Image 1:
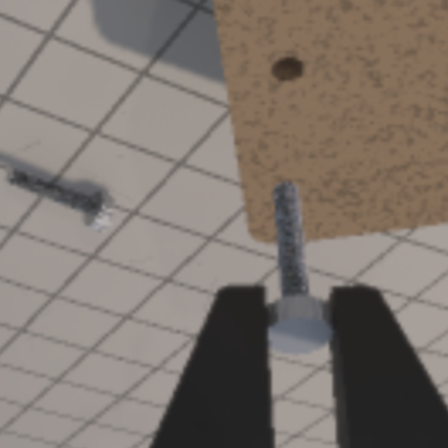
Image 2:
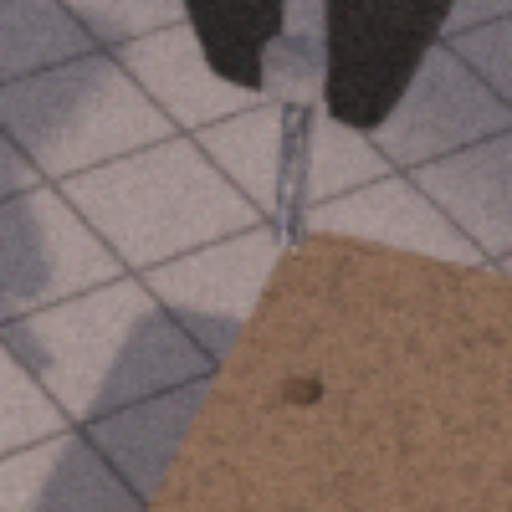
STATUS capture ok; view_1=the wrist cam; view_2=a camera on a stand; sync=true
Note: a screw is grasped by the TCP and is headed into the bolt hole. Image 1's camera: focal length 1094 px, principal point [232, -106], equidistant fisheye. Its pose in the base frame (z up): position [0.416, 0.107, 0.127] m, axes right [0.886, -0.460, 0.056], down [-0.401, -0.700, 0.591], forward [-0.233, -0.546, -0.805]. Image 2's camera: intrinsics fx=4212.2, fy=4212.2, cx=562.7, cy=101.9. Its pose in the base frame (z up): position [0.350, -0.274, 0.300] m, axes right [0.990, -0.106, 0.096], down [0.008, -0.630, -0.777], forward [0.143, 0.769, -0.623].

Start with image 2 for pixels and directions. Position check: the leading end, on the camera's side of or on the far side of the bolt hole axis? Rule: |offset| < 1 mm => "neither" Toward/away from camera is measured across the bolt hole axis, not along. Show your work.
Image 2: leading end at [289, 240], bolt hole at [301, 390]
Image 1: leading end at [285, 189], bolt hole at [287, 69]
Let g be the gap along the axis, d the offset away from image 2's camera, and s the offset to the right in image 2
s ≈ -2.1 mm
In image 2 it looks 13.4 mm out along the axis: 0.73 g + 0.68 d = 13.4
In image 1 it looks 13.8 mm out along the axis: 0.72 g - 0.67 d - 0.17 s = 13.8
Solving: g = 18.5 mm, d = -0.2 mm
Answer: neither
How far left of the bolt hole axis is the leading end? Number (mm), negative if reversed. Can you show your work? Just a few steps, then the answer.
Leading end at [289, 240], bolt hole at [301, 390]
Gap along the axis ≈ 18.5 mm
Pushed straight in, it lands at [278, 390]
Its miss has a component of 22.5 px left
Scale that way ≈ 10.73 px/mm
Offset = 22.5 / 10.73 = 2.1 mm
Answer: 2.1
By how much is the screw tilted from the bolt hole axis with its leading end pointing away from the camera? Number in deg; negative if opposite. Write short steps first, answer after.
Leading end at [289, 240]
20 mm back along its center line: [302, 59]
If it were straight, that would be at [302, 68]
The difference has a component of 8.9 px away from the camera
At about 7.07 px/mm, that's 8.9 / 7.07 = 1.3 mm
Its rear end leans asin(1.3 / 20) = 4° that way, so its leading end points towards the camera
Answer: -4
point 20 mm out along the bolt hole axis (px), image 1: [303, 193]
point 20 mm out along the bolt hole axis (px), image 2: [313, 228]
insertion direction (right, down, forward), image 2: [-0.10, 0.78, 0.62]
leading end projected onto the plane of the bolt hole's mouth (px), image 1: [272, 75]
